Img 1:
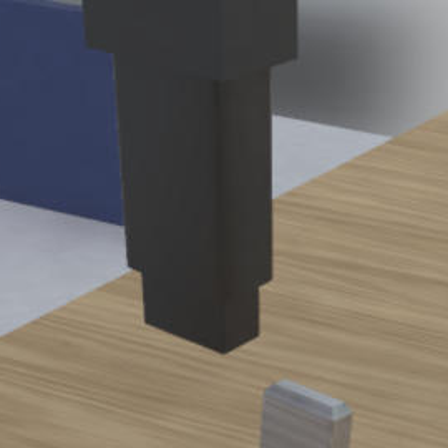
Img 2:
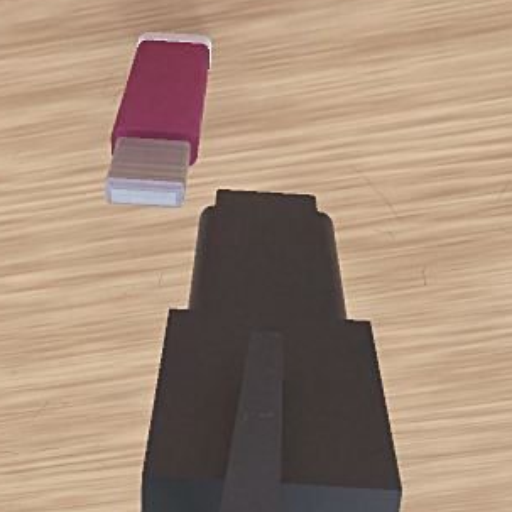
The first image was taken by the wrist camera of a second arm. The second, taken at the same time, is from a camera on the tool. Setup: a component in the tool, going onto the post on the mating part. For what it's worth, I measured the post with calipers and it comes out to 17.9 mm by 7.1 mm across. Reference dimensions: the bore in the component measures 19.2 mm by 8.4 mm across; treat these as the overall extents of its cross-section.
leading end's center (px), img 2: (264, 214)
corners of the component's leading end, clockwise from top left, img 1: (142, 323), (180, 305), (261, 336), (224, 356)
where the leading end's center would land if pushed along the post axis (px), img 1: (200, 351)
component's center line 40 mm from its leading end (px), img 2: (265, 313)
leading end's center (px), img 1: (201, 329)

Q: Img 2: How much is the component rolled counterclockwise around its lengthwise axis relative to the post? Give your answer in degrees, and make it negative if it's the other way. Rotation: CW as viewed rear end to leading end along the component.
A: 0
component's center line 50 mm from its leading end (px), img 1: (192, 82)
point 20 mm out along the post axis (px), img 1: (317, 294)
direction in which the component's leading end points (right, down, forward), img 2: [0.01, -0.37, 0.93]
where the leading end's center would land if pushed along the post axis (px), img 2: (264, 202)
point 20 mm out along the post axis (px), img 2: (132, 249)

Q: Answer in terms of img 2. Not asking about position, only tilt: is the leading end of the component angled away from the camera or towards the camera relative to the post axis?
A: away

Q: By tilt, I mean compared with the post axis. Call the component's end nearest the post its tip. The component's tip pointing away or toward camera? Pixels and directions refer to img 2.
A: away

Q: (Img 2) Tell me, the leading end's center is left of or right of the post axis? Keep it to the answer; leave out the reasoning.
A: right

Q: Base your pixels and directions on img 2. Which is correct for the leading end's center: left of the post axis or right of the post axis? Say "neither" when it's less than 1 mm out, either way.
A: right
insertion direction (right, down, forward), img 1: [-0.10, 0.91, 0.41]
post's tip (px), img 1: (308, 392)
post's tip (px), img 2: (143, 197)
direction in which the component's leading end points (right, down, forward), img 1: [-0.03, 0.87, 0.50]

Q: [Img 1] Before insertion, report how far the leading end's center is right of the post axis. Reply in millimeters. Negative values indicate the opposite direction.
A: -22

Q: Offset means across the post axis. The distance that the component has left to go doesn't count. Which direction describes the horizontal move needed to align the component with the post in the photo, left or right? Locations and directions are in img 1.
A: Right

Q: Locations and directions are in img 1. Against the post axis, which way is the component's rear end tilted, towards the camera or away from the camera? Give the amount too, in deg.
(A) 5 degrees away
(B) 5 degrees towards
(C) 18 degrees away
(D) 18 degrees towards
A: B

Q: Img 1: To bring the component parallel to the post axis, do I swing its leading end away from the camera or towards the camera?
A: towards

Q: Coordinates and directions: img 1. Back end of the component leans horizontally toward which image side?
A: Left

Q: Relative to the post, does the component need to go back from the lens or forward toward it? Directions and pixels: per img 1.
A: Forward toward the lens, 17 mm.

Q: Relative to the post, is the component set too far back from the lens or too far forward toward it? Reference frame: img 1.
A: Too far back from the lens, 17 mm.
